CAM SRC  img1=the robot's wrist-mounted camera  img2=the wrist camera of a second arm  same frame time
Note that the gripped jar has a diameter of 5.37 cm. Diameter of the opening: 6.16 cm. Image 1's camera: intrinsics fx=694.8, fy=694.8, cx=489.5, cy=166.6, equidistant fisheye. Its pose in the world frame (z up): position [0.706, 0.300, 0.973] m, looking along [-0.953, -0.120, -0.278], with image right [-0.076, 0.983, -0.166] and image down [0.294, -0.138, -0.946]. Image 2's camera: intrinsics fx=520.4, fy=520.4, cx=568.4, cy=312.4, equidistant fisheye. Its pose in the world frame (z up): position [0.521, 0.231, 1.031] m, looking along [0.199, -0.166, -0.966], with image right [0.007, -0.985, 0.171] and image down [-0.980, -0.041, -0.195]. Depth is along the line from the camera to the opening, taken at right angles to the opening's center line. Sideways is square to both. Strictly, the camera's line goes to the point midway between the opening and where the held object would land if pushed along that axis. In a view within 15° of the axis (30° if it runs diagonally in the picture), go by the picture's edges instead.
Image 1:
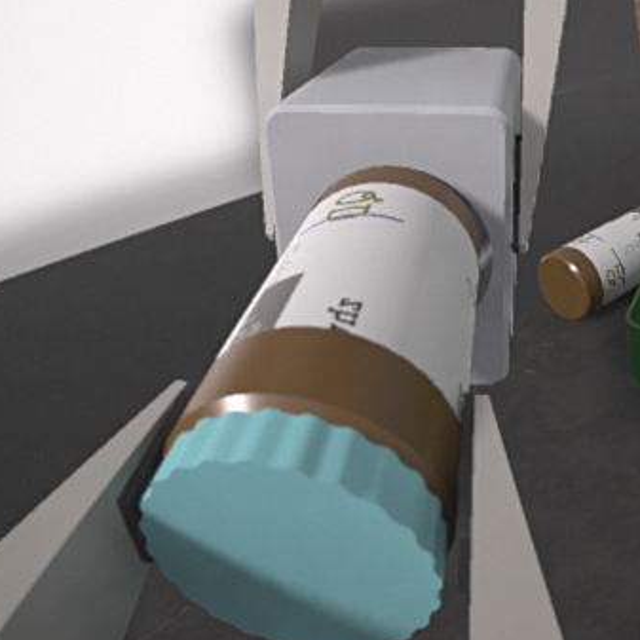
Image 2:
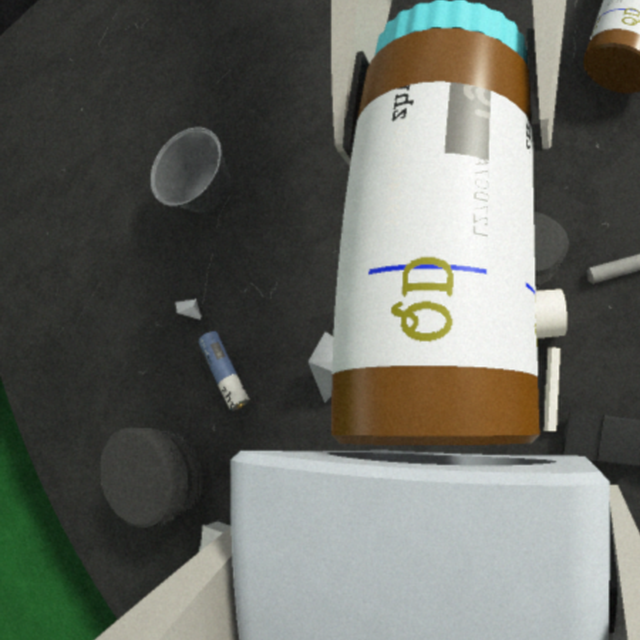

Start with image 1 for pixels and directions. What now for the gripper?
Tilt the gripped jar's rear end 2° left, pivoting on its leading end. Move the gripped jar 5.6 mm away from the camera. Then push it straight in.
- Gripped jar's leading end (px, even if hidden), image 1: x=393, y=245
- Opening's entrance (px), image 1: x=396, y=257
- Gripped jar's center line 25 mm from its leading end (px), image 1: x=380, y=284
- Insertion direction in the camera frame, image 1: [0.07, -0.33, 0.94]
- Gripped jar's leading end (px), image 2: x=435, y=444
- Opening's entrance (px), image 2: x=441, y=458
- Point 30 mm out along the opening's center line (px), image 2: x=445, y=348
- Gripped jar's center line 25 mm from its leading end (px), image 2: x=434, y=348
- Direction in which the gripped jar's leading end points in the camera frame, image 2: [0.04, 0.97, -0.23]
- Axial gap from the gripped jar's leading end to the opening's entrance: 4.0 mm
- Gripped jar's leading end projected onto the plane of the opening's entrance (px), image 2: x=435, y=459
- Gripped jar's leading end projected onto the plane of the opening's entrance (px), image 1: x=396, y=240

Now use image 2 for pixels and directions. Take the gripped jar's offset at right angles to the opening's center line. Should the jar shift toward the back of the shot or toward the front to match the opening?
Toward the back

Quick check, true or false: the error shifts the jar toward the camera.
True

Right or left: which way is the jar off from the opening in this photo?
It's off to the left.

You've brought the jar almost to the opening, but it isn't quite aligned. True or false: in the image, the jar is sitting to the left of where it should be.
True
